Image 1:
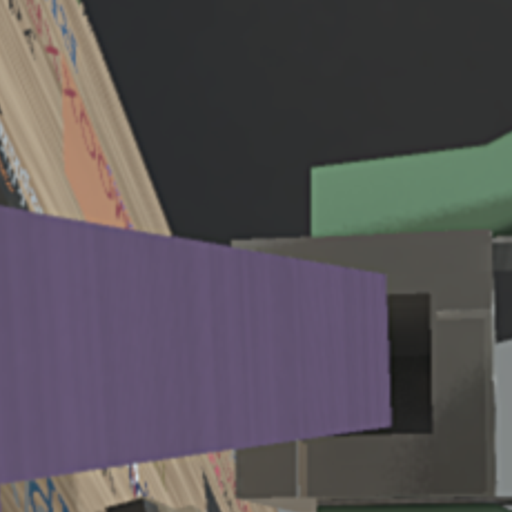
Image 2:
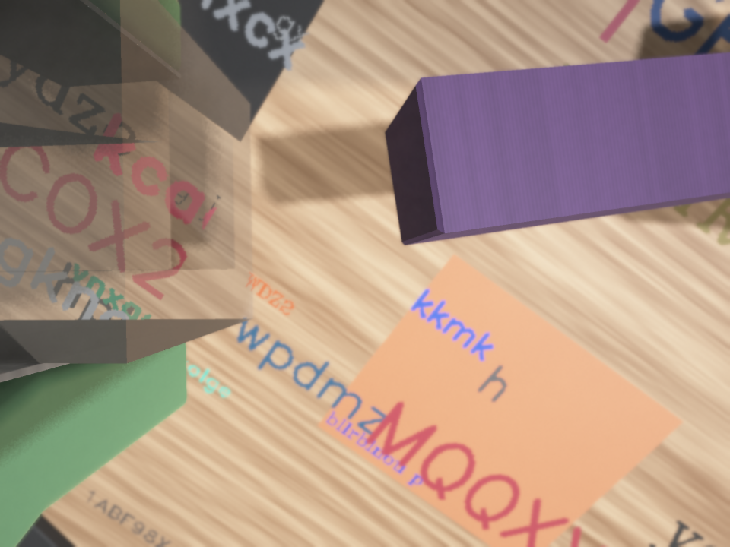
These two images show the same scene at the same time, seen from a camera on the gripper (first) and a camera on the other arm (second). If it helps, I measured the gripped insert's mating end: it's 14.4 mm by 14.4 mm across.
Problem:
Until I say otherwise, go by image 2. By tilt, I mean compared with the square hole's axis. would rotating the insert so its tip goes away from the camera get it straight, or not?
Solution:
yes
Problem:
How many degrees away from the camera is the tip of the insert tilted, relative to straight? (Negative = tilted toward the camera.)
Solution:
-15°
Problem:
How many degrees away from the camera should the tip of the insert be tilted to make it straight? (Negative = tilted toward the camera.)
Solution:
15°
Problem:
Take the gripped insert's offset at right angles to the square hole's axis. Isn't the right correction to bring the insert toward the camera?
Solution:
Yes
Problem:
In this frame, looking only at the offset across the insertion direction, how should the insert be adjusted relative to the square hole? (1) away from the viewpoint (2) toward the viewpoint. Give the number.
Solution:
2
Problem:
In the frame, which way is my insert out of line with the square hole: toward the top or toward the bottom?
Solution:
top
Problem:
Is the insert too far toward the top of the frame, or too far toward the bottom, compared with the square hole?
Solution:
Too far toward the top
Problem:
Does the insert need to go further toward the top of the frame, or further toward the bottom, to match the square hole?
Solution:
Further toward the bottom
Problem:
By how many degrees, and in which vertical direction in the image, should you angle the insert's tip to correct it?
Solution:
5° up
